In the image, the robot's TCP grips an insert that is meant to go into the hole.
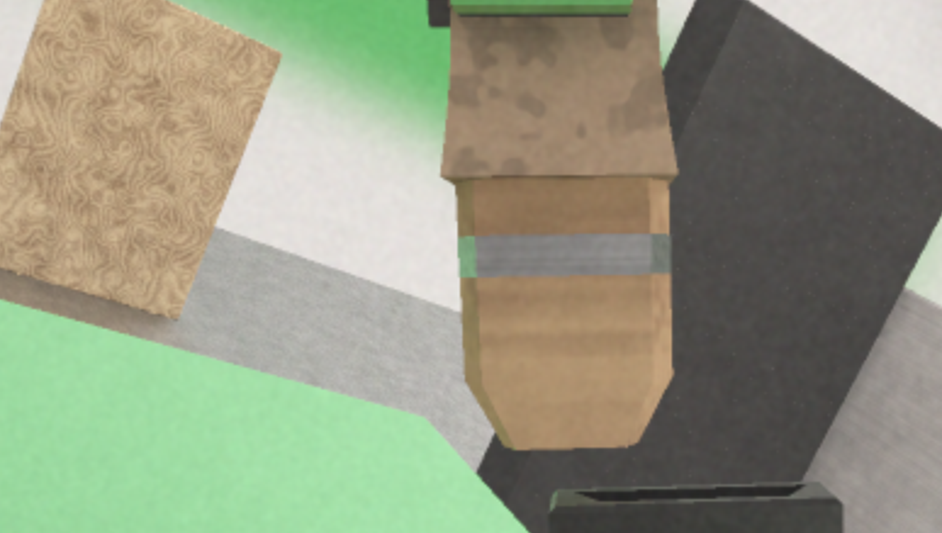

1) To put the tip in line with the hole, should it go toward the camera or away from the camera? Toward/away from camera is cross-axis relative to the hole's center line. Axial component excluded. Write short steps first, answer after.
Tip at (570, 446), hole at (693, 493)
Gap along the axis ≈ 2.4 mm
Pushed straight in, it lands at (572, 479)
Its miss has a component of 17.3 px away from the camera
Scale that way ≈ 2.48 px/mm
Offset = 17.3 / 2.48 = 7.0 mm
=> Toward
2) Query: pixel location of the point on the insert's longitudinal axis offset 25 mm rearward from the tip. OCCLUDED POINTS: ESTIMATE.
(558, 77)
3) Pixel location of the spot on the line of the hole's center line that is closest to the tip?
(692, 457)
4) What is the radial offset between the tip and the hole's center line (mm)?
10.8 mm
